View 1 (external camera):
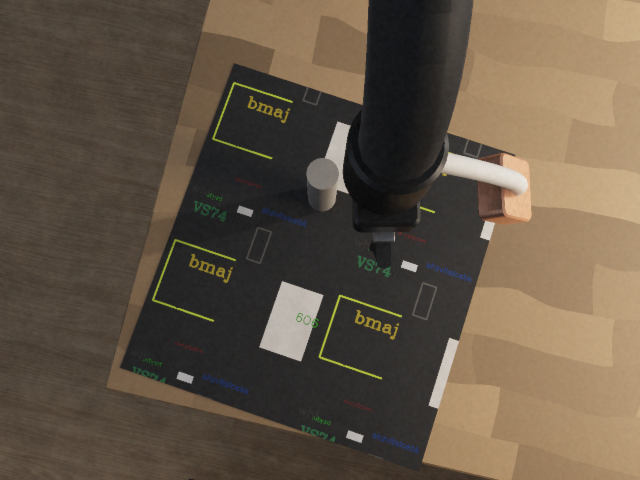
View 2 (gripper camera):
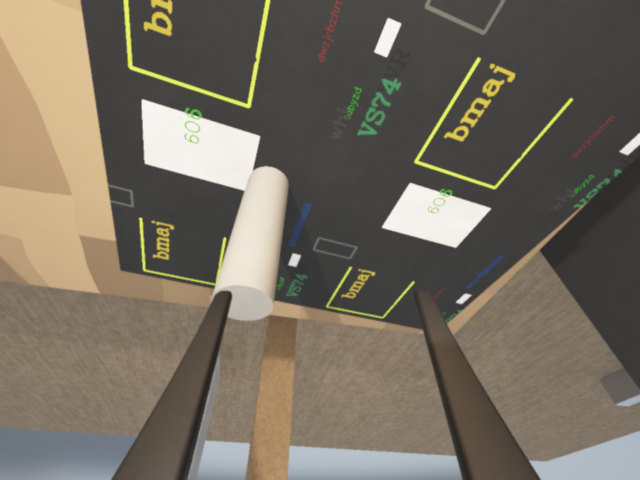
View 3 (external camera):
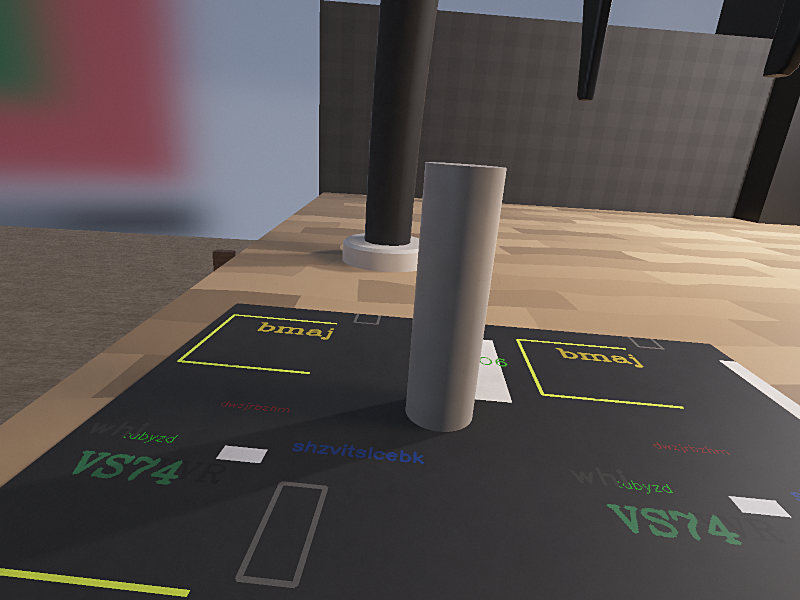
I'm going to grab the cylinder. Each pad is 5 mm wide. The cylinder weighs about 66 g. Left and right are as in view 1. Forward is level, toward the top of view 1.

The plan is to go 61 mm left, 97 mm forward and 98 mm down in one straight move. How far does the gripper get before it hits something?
About 88 mm
